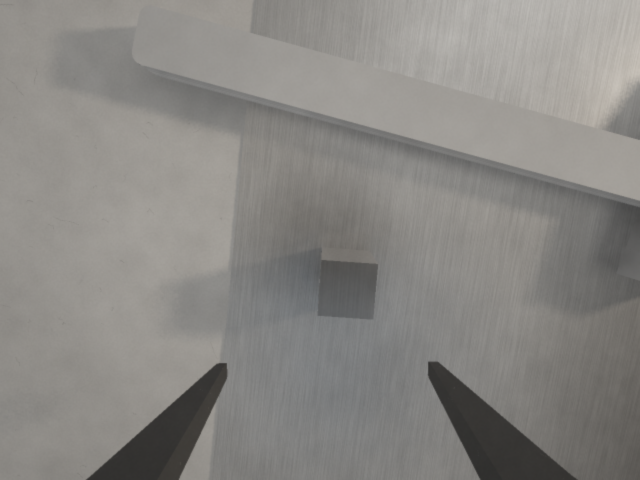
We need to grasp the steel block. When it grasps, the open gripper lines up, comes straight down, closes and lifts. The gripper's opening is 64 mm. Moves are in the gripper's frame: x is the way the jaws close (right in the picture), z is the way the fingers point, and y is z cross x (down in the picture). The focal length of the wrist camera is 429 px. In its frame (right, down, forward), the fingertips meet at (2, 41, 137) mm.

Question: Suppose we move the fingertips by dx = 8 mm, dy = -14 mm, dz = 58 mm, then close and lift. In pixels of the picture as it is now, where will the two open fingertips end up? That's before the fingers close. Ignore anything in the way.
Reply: (273, 285) and (415, 283)

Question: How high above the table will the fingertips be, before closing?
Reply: 15 mm

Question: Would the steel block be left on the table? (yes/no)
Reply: no
